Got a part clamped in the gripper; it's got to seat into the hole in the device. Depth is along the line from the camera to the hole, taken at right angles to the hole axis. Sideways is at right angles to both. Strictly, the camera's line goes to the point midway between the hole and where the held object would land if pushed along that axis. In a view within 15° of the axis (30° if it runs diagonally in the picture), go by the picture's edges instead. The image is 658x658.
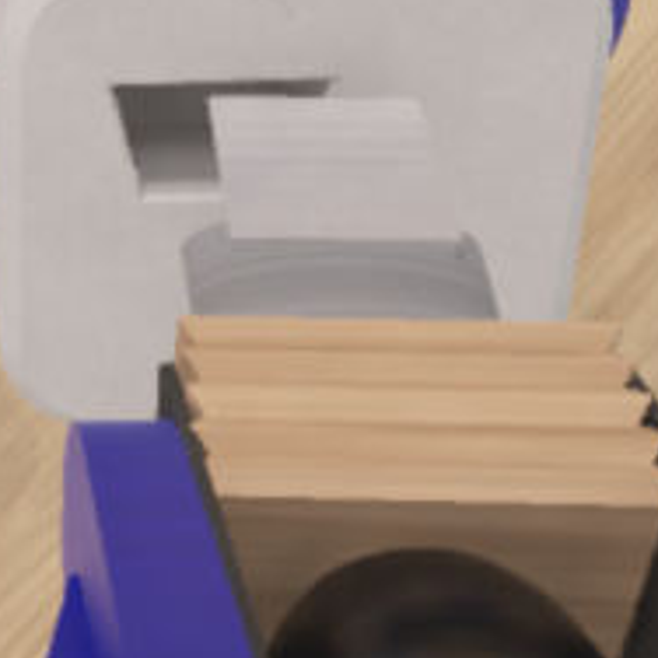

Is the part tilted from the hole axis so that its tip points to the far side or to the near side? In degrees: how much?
8° to the near side

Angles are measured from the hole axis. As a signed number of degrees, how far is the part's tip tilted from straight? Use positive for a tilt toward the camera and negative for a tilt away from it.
+8°

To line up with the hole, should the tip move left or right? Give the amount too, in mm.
4.9 mm left

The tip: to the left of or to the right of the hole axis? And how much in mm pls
4.9 mm right

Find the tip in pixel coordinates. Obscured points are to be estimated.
(305, 141)

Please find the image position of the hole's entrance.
(218, 140)

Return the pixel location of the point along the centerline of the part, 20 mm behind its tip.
(356, 369)

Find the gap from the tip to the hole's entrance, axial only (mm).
1.6

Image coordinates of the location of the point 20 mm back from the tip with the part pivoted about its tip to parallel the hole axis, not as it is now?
(381, 315)

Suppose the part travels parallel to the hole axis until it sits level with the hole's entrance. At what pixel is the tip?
(300, 129)
